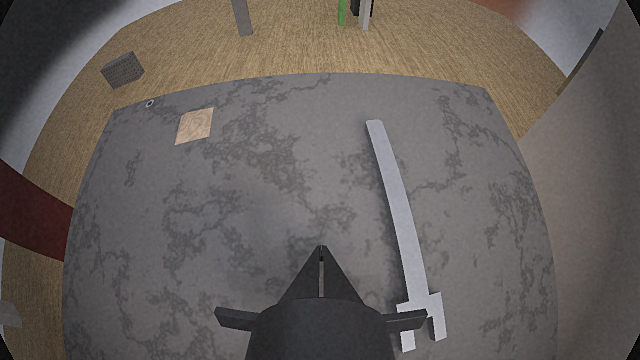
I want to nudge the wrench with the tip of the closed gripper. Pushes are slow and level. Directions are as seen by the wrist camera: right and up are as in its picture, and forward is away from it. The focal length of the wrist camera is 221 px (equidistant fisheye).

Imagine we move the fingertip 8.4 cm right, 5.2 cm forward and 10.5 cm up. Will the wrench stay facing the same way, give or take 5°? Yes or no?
No
